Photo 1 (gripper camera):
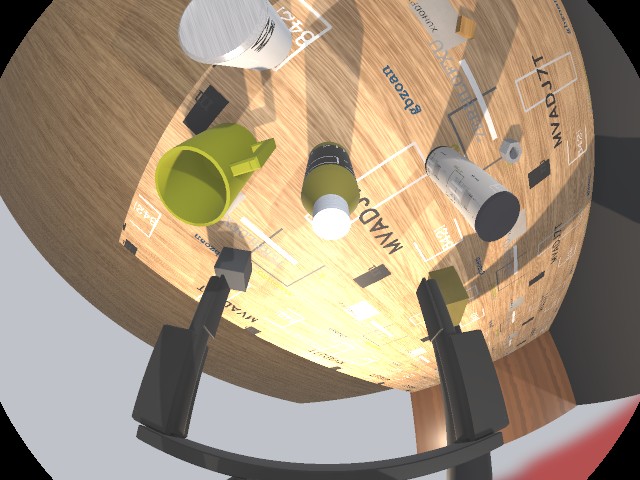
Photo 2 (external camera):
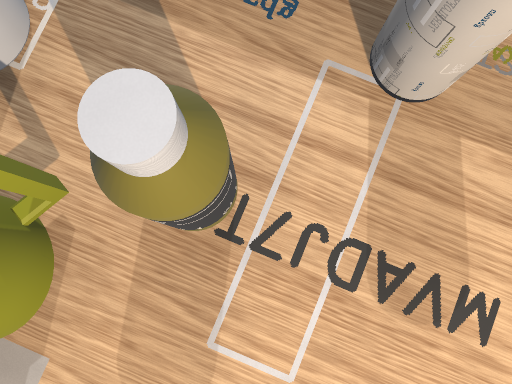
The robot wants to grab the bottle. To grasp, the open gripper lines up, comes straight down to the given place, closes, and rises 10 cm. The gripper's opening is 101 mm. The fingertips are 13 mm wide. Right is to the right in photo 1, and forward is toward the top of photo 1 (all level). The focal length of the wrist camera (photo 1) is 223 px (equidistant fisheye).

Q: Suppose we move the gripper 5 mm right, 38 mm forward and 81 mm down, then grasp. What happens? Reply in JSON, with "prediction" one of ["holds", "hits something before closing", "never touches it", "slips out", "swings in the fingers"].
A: {"prediction": "never touches it"}

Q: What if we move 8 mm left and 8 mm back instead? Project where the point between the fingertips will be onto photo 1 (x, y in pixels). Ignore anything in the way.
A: [308, 295]

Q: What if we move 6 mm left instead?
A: [311, 286]
